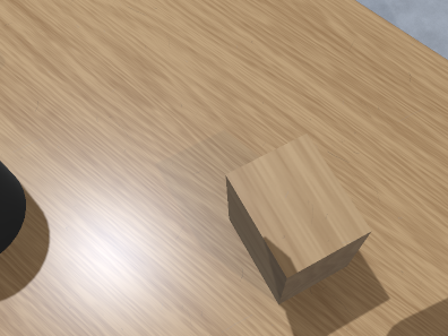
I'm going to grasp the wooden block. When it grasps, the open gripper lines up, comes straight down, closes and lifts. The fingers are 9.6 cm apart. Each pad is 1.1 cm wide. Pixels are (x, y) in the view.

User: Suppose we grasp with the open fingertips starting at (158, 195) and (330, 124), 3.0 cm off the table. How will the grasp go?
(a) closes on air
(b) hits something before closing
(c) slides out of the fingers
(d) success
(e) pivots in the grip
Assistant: a
